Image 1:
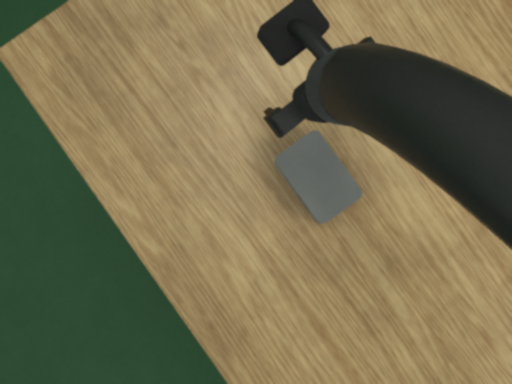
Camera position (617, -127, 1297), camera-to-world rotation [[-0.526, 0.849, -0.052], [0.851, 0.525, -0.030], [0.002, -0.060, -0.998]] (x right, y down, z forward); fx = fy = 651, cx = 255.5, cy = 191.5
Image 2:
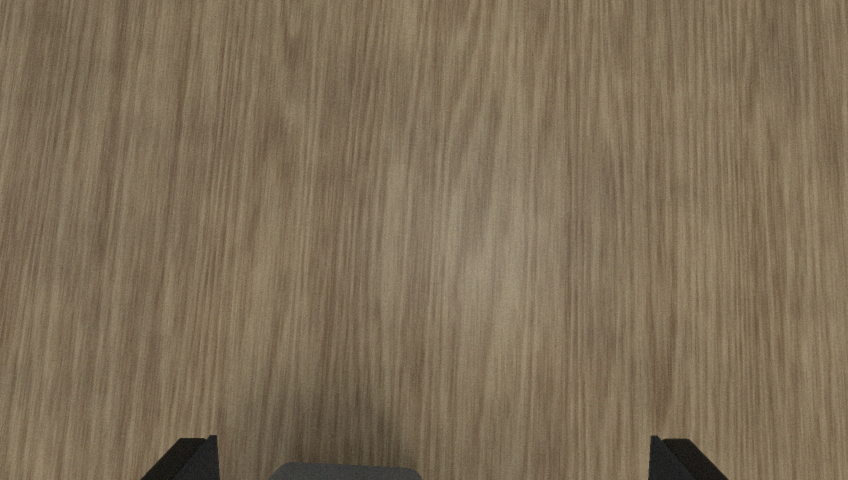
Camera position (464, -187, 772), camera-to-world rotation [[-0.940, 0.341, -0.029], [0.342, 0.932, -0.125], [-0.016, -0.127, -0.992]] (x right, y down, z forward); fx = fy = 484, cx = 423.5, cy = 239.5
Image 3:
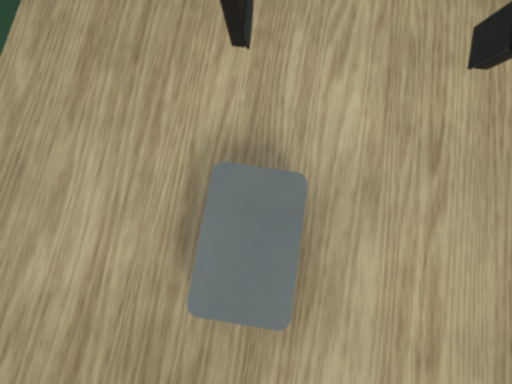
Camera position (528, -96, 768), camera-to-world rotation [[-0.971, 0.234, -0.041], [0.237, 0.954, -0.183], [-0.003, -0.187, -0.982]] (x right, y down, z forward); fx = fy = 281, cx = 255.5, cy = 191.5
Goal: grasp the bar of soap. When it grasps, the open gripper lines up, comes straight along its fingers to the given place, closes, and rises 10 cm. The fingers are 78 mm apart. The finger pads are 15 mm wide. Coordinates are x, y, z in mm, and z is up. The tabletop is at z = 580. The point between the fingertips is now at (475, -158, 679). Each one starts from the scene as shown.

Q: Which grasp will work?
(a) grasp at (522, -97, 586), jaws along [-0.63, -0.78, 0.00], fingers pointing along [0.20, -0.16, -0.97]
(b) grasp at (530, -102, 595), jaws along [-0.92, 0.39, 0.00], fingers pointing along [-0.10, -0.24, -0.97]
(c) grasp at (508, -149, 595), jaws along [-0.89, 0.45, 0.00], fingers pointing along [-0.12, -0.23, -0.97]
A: (b)

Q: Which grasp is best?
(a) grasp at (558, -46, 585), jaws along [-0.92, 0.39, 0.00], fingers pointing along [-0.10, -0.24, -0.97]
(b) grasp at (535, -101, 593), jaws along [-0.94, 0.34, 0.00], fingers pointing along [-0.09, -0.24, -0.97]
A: (b)

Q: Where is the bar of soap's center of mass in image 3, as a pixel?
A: (250, 241)

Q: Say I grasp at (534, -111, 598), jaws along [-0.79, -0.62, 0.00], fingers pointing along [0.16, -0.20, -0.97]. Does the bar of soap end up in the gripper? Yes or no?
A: No

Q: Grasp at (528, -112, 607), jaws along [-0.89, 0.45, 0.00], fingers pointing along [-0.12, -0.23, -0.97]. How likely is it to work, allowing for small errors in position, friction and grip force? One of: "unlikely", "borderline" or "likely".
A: borderline

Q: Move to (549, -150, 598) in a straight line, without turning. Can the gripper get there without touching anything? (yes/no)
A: no

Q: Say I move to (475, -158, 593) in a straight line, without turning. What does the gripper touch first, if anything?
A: Nothing

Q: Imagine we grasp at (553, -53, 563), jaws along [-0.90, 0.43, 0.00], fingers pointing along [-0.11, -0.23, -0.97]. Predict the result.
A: A finger hits the table on the way in.

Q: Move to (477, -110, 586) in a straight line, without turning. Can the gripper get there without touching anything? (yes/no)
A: no
